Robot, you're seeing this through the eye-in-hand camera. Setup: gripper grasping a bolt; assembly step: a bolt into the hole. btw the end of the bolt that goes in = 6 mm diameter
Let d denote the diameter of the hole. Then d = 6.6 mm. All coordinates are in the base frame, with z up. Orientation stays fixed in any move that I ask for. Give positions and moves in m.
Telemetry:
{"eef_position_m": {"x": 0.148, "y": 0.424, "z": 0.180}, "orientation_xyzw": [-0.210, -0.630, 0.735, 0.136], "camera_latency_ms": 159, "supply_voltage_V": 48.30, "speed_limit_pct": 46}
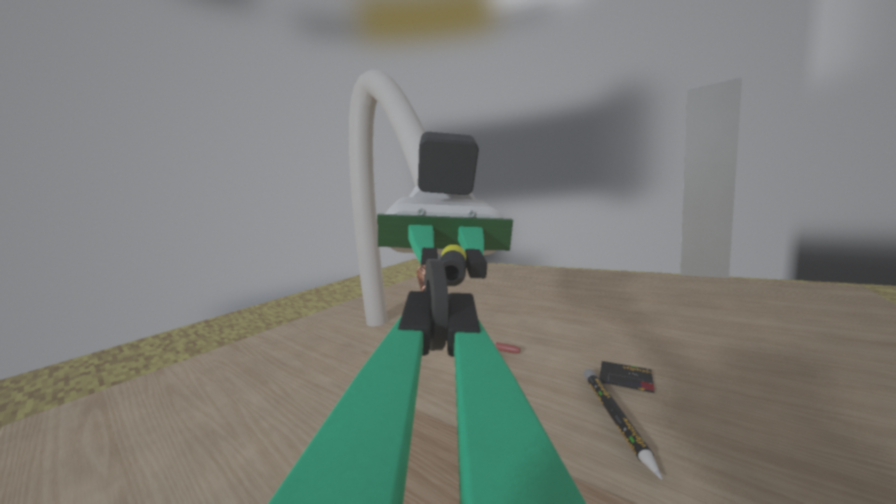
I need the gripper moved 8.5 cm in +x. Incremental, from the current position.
{"x": 0.085, "y": 0.000, "z": 0.000}
